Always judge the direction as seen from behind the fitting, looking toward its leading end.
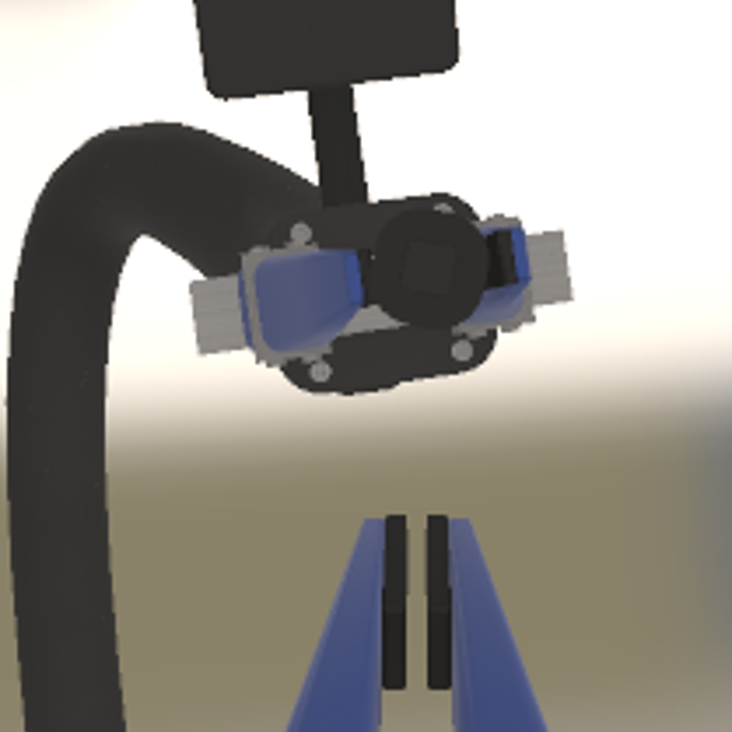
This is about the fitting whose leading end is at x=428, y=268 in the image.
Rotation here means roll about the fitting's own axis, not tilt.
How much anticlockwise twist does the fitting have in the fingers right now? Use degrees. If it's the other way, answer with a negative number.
19
